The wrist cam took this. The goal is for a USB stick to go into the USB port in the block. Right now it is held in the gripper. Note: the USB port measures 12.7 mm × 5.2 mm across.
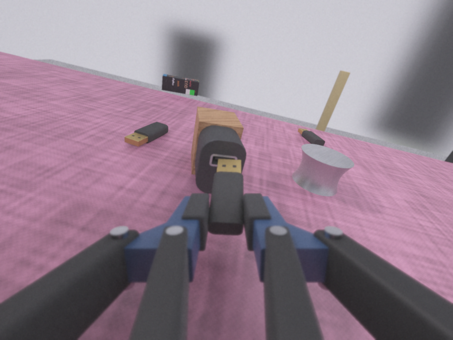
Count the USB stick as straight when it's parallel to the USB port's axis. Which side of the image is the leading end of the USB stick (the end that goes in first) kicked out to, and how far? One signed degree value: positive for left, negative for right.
-13°
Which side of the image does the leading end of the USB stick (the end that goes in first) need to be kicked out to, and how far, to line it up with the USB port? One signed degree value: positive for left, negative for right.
13°
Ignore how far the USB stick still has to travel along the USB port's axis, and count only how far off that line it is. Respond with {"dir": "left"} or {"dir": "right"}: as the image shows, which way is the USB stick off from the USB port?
{"dir": "right"}
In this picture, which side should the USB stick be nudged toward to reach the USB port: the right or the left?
It should be nudged toward the left.
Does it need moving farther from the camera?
Yes.
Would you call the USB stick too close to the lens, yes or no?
Yes
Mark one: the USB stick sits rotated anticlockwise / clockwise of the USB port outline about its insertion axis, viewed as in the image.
anticlockwise
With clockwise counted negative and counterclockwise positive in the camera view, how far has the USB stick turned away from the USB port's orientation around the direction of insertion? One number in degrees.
+11°
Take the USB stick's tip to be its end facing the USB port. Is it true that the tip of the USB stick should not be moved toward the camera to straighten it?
Yes
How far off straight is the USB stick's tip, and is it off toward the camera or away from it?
6°, toward the camera
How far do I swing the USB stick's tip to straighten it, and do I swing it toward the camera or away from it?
6°, away from the camera
